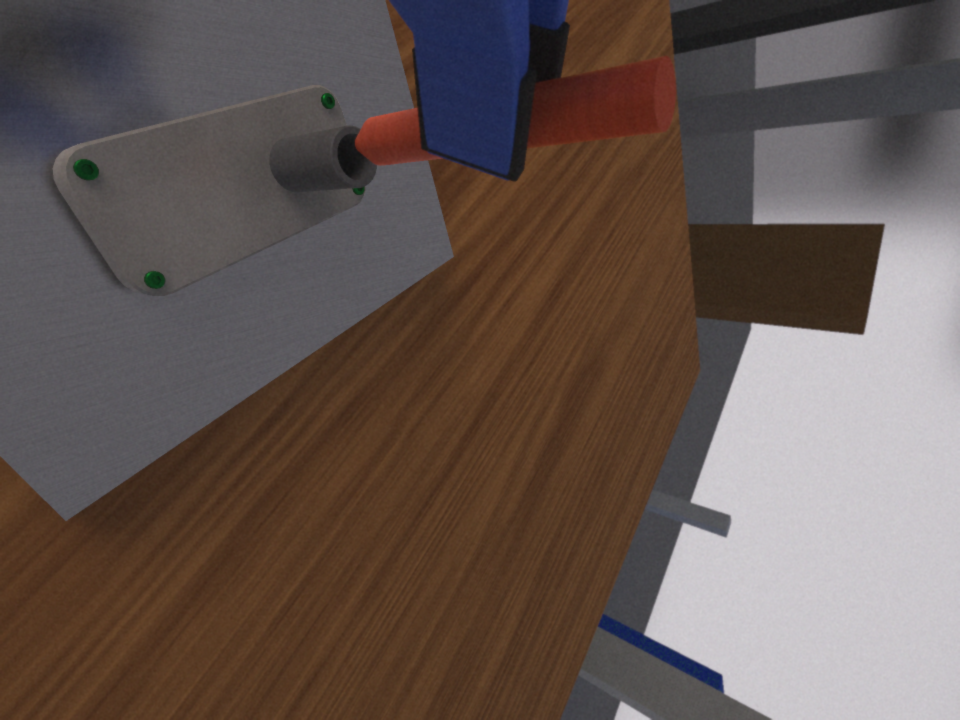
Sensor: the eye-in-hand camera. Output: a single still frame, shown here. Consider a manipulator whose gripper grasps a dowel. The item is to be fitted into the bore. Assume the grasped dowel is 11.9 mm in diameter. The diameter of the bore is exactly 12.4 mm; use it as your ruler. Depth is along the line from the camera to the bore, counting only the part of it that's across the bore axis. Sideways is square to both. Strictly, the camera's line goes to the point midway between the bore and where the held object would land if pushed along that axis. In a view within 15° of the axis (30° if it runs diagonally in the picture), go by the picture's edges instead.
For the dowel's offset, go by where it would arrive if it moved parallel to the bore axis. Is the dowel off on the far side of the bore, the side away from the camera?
No
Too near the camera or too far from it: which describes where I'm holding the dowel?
Too near the camera.
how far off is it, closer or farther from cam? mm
closer, 2 mm
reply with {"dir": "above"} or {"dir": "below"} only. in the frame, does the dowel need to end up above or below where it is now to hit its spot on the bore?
{"dir": "below"}
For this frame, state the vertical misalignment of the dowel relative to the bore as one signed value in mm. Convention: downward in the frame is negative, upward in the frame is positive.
+3 mm
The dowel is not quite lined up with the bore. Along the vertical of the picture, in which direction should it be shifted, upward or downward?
Downward
